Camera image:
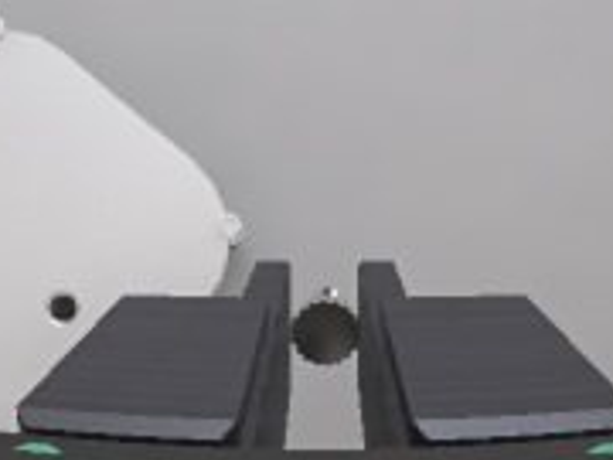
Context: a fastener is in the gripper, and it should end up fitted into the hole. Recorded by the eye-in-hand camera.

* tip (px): (325, 299)
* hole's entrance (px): (61, 308)
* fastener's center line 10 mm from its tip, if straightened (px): (332, 293)
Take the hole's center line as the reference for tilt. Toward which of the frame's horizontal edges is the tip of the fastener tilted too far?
Toward the top edge
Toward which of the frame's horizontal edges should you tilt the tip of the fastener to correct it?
Toward the bottom edge
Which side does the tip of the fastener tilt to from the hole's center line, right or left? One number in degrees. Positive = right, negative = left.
6
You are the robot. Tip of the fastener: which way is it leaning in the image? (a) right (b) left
a
